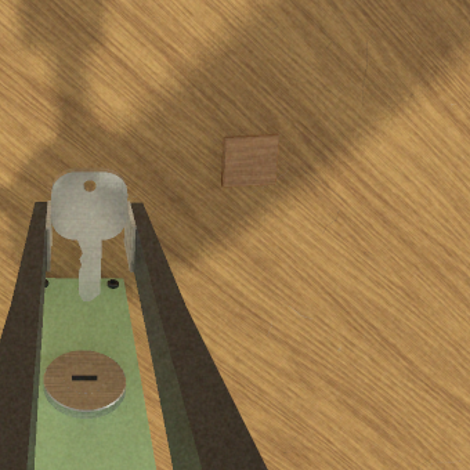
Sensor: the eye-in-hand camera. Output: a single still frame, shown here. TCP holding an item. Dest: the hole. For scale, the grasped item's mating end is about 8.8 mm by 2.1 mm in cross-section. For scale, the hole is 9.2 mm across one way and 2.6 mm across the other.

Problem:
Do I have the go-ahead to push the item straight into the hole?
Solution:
Yes. It's lined up and straight, so push it straight in.
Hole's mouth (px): [84, 378]
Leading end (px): [86, 299]
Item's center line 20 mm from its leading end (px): [87, 247]
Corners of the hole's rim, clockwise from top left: [71, 375], [97, 375], [97, 380], [71, 380]
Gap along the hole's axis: 33.7 mm
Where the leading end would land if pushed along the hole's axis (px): [84, 377]
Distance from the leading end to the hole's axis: 0.1 mm
